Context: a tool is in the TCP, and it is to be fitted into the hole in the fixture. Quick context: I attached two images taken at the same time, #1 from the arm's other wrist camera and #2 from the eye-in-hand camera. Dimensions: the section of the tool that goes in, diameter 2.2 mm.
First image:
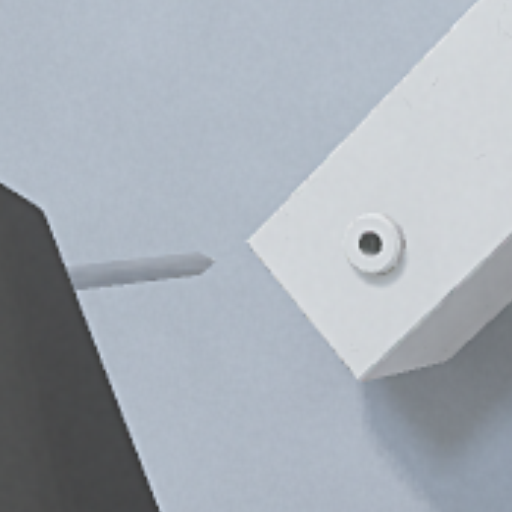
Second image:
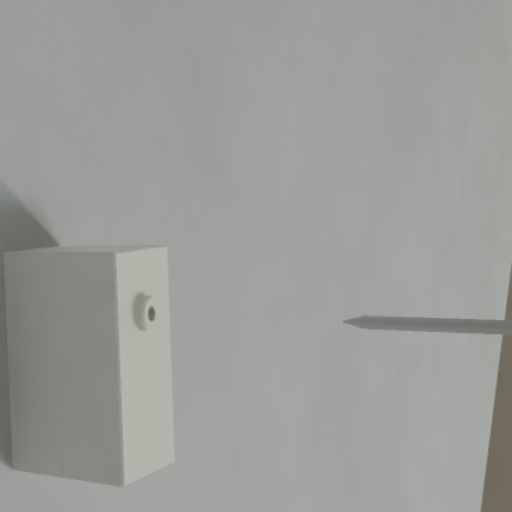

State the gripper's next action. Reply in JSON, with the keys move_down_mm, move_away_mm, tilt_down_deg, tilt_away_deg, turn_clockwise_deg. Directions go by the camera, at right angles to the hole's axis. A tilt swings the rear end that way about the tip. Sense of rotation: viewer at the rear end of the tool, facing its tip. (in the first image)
{"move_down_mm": 0.2, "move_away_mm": 0.1, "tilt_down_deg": 0, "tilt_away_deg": 0, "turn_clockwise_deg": 0}
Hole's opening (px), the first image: [369, 244]
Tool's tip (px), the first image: [214, 261]
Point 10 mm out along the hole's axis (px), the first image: [327, 249]
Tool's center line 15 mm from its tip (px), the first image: [128, 271]
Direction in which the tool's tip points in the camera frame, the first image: [0.59, -0.05, 0.80]
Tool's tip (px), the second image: [342, 321]
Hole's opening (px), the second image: [151, 313]
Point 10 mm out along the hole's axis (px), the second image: [203, 315]
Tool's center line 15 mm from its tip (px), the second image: [445, 325]
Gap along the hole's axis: 3.36 cm
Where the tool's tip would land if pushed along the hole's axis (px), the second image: [152, 314]
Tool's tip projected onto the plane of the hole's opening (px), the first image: [370, 242]
